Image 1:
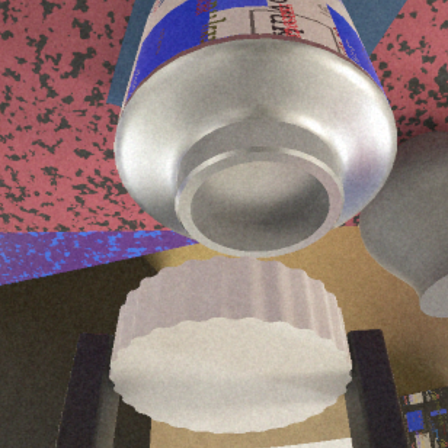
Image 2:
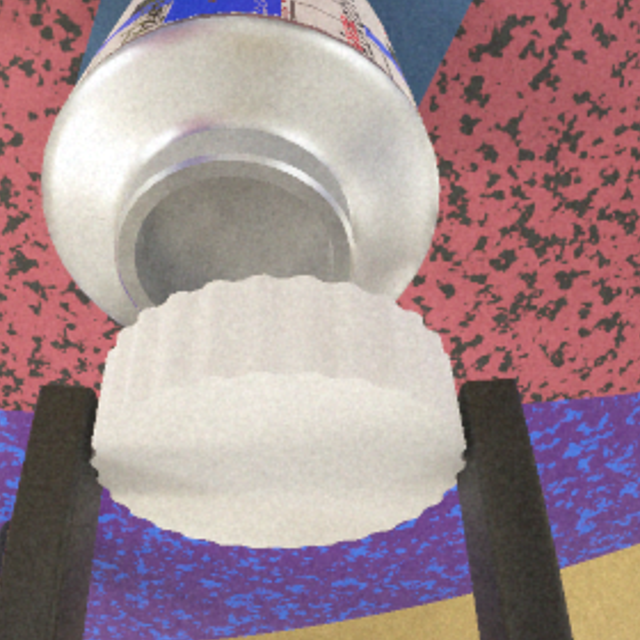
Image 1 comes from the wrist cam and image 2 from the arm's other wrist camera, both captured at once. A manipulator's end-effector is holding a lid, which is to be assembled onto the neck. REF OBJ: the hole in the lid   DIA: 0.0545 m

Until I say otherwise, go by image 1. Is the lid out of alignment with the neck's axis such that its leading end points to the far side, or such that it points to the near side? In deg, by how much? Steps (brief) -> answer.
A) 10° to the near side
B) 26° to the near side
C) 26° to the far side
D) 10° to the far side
If it were straight, the lid would be seen about 65° from end-on
It's seen about 55° from end-on
Its rear end leans 65 - 55 = 10° to the near side, so its leading end points to the far side
Answer: D
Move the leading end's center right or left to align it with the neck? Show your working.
Leading end at [230, 333], neck at [260, 211]
Gap along the axis ≈ 40.7 mm
Pushed straight on, it lands at [229, 216]
Its miss has a component of 31.1 px left
Scale that way ≈ 3.16 px/mm
Offset = 31.1 / 3.16 = 9.8 mm
Answer: Right
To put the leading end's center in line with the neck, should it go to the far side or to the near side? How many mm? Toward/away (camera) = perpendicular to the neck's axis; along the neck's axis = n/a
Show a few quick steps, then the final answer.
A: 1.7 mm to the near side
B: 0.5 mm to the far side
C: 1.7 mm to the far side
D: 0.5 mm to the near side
Image 1: leading end at [230, 333], neck at [260, 211]
Image 2: leading end at [278, 392], neck at [233, 264]
Let g be the gap along the axis, d the offset away from image 1's camera, and s the offset to the right in image 1
s ≈ -9.8 mm
In image 1 it looks 32.1 mm out along the axis: 0.77 g + 0.64 d + 0.03 s = 32.1
In image 2 it looks 21.5 mm out along the axis: 0.59 g - 0.8 d + 0.12 s = 21.5
Solving: g = 40.7 mm, d = 1.7 mm
Answer: A
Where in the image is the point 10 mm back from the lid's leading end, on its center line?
[230, 364]
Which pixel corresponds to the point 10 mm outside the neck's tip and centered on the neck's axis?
[261, 237]
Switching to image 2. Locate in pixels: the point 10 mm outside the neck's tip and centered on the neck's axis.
[231, 293]
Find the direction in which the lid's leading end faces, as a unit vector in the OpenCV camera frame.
[-0.01, -0.65, 0.76]
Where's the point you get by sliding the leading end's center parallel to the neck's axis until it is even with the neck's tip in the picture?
[278, 257]
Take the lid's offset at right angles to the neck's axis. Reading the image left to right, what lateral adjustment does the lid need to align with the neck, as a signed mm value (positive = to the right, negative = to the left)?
-9.6 mm
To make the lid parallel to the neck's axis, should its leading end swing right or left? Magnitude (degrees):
1° right
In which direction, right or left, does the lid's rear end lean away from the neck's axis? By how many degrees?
1° right
